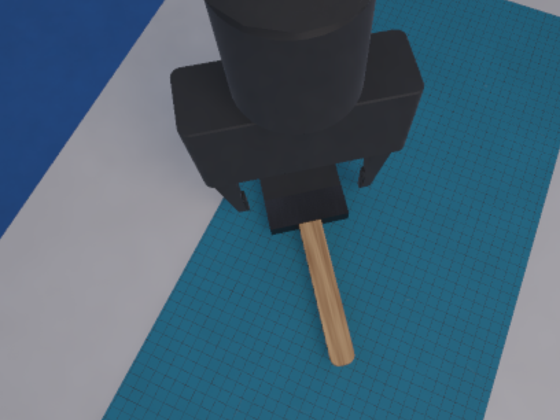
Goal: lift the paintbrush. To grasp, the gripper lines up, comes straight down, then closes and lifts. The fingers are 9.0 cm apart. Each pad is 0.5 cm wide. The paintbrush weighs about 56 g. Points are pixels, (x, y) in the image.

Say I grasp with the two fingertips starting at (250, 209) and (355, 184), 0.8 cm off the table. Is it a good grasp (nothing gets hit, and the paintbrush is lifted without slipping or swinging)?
Yes
